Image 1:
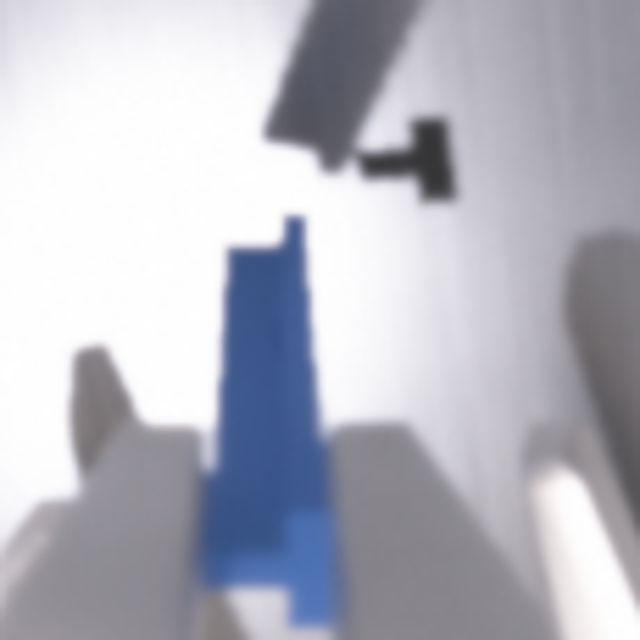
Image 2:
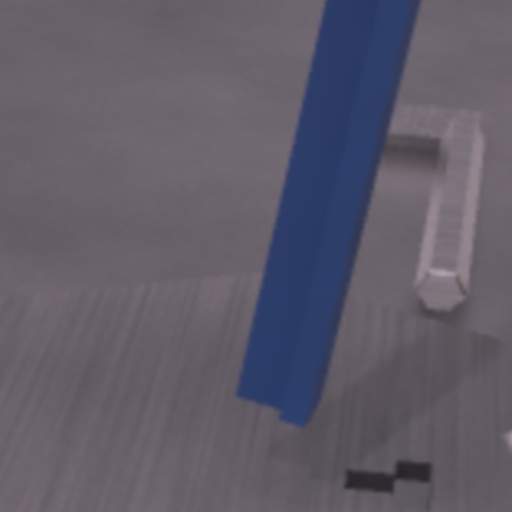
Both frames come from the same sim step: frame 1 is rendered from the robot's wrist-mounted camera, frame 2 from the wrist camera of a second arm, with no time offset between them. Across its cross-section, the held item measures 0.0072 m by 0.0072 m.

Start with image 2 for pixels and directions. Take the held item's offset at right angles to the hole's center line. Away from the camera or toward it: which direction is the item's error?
Toward the camera.
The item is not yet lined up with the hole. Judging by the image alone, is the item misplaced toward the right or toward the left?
Toward the left
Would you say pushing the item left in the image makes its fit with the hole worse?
Yes
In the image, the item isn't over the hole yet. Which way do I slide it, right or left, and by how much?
Right, 11.2 mm
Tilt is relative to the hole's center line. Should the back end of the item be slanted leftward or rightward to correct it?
It should be slanted leftward.
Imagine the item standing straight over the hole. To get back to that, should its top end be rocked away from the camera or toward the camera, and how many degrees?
Toward the camera, 11 degrees.
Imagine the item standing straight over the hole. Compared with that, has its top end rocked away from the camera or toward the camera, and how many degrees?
Away from the camera, 11 degrees.
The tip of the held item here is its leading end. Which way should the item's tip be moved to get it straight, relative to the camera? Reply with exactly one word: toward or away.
away
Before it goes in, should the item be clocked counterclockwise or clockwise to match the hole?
counterclockwise
